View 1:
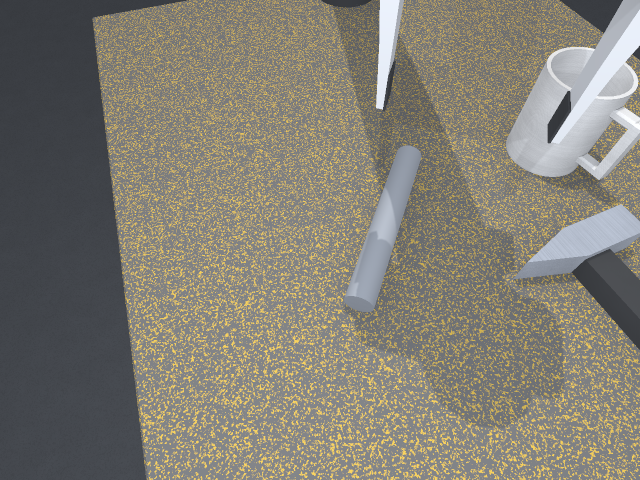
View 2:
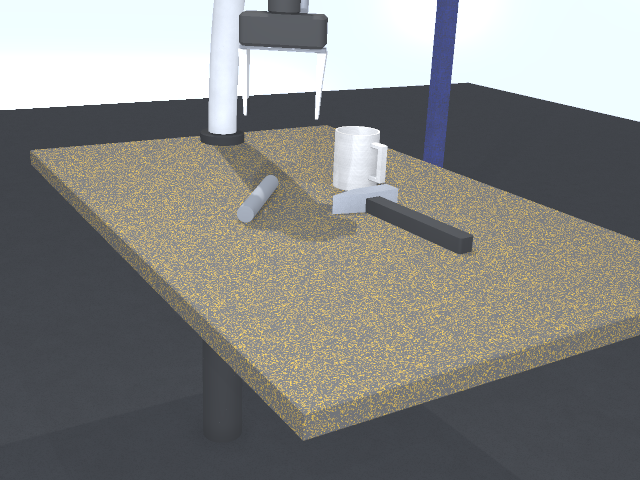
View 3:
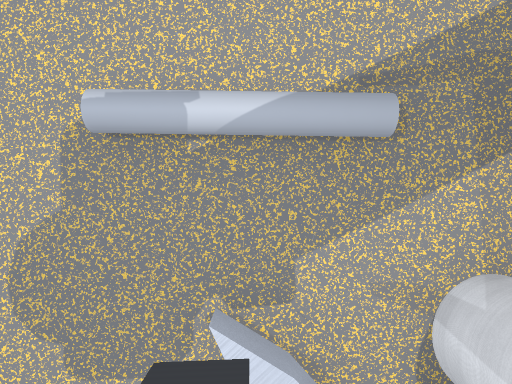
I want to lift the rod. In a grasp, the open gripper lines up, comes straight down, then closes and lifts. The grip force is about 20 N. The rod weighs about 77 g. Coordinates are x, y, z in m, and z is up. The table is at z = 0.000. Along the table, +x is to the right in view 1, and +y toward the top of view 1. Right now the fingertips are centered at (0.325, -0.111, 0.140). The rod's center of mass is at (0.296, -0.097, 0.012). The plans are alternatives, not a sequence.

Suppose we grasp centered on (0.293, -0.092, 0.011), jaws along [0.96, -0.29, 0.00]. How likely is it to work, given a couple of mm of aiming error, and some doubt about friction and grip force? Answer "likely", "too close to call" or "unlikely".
likely

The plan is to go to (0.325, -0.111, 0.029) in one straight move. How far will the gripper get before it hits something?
All the way

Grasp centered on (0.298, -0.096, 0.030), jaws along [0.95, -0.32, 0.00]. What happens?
The fingers miss it, and close on air.

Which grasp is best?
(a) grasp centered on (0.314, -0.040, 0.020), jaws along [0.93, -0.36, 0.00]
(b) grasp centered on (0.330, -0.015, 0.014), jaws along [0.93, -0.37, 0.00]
(b)

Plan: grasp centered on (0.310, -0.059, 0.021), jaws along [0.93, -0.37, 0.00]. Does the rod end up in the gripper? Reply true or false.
false

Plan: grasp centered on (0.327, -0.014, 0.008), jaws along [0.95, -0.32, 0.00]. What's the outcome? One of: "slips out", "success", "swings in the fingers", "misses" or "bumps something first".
success

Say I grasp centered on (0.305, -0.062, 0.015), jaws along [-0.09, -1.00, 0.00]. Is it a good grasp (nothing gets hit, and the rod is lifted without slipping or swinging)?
No.

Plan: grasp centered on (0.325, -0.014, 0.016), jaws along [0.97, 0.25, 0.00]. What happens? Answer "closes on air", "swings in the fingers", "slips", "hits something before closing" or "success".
slips

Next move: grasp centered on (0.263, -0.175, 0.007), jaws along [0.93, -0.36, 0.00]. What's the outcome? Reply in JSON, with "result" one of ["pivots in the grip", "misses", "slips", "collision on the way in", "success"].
{"result": "success"}

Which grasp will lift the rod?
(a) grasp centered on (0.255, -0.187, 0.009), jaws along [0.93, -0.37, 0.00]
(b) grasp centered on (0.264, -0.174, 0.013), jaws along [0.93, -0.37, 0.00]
(b)

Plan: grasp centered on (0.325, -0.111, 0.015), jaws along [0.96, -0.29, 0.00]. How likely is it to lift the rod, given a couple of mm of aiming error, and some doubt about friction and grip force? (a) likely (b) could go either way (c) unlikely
b

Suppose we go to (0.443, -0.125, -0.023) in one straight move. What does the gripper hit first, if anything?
The hammer

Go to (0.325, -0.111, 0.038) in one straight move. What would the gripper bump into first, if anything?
Nothing
